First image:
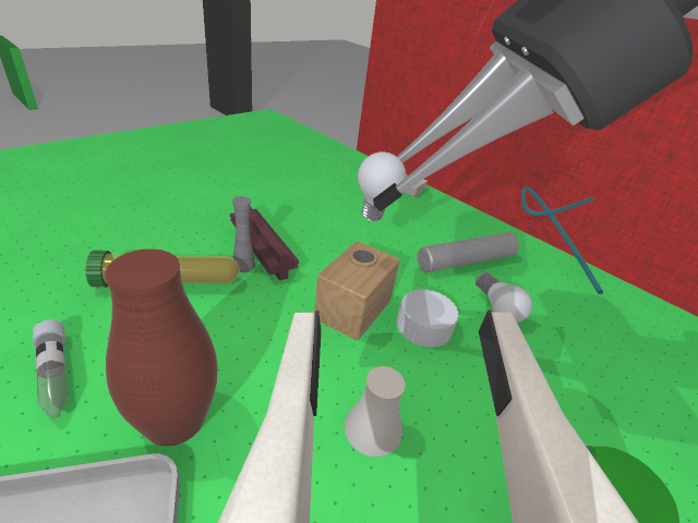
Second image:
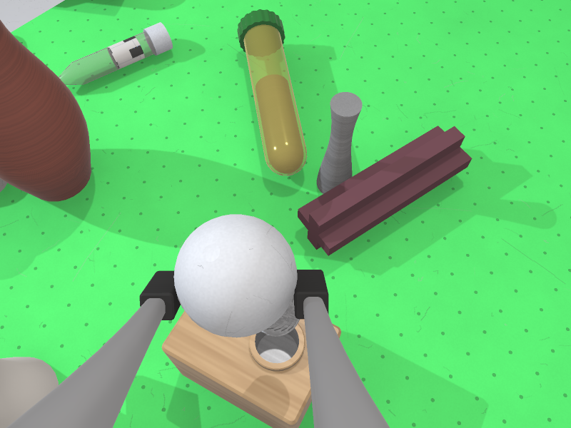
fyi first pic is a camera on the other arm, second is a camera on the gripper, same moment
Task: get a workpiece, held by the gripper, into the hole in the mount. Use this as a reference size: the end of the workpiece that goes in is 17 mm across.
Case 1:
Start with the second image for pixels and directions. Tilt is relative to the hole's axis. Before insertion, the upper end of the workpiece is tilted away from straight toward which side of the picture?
Left
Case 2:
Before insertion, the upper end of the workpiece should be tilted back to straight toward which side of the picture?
Right
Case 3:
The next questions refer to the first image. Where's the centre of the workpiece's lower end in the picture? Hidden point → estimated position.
[372, 213]
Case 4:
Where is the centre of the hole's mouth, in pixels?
[363, 256]
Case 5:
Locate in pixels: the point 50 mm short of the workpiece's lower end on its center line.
[385, 161]
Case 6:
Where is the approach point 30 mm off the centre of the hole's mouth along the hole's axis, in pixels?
[369, 224]
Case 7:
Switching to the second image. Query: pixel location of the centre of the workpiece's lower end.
[278, 312]
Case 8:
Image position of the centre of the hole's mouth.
[277, 340]
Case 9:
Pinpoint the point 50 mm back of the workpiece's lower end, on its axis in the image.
[216, 257]
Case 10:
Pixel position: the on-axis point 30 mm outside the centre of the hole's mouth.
[275, 317]
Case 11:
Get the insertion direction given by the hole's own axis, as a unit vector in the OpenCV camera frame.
[0.00, 0.48, 0.88]
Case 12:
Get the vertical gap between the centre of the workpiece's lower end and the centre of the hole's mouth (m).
0.039 m
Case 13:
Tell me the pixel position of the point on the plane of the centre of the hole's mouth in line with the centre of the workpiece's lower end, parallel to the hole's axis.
[279, 343]
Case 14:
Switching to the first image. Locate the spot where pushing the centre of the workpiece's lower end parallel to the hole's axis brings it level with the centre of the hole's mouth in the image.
[364, 255]
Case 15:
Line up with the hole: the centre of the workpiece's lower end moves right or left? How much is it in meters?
left, 0.001 m
